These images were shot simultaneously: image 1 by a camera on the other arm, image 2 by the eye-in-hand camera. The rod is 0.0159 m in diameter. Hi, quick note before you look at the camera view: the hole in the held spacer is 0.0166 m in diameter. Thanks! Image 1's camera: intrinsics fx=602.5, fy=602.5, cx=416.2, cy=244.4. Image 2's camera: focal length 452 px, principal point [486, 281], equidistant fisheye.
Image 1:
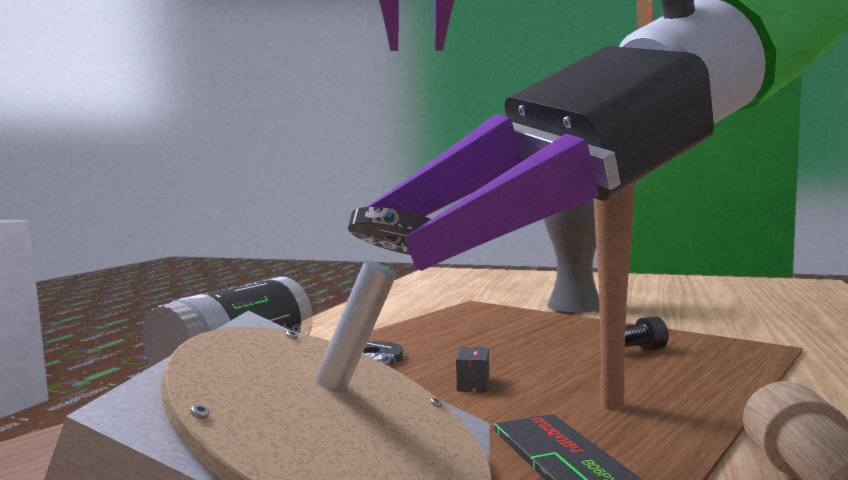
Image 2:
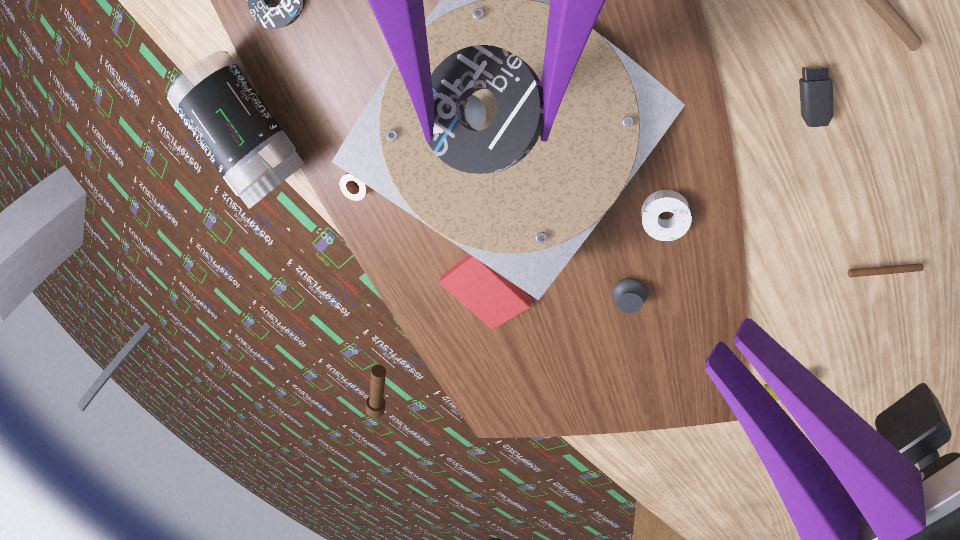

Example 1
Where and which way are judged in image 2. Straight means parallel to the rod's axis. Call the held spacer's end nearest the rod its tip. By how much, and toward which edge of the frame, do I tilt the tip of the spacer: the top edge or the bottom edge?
2° toward the top edge

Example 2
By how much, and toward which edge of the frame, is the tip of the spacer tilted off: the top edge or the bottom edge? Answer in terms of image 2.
2° toward the bottom edge

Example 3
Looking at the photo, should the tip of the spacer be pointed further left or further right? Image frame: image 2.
It should be pointed further left.

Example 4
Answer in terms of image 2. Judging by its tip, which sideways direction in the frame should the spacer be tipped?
Left

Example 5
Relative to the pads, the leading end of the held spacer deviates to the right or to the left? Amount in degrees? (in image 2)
right, 25°

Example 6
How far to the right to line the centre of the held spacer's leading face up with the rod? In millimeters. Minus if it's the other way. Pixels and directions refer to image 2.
-7.4

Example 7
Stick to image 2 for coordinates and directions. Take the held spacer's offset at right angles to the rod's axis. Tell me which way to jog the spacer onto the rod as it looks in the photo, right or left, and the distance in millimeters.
Left, 7.4 millimeters
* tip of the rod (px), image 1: [380, 268]
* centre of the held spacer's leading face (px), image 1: [401, 241]
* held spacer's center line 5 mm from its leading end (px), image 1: [403, 231]
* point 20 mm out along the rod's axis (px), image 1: [397, 228]
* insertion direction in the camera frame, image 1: [-0.40, 0.90, 0.16]
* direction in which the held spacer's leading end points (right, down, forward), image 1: [-0.22, 0.95, -0.22]
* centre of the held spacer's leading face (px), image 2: [484, 110]
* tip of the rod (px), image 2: [466, 112]
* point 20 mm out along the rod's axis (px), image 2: [464, 110]
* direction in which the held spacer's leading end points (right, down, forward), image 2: [0.42, -0.25, 0.87]
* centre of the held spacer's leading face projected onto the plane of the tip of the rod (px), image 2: [484, 112]
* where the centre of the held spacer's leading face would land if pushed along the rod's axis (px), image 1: [387, 274]

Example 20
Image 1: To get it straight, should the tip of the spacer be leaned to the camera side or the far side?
Lean it 23° to the far side.

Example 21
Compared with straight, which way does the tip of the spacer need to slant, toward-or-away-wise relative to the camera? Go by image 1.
Away from the camera

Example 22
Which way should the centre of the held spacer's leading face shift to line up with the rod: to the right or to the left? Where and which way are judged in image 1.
left

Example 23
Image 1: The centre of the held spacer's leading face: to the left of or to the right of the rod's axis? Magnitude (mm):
right, 3.8 mm
